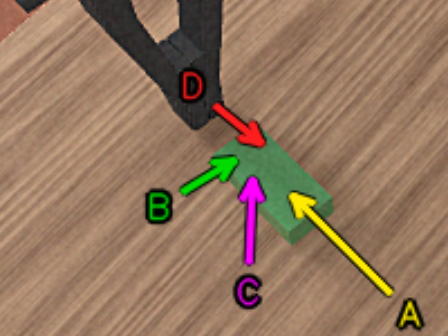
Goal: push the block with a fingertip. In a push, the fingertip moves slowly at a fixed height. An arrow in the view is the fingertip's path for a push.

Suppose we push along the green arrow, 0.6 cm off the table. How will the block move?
It slides, and turns clockwise by about 25° (seen from above).
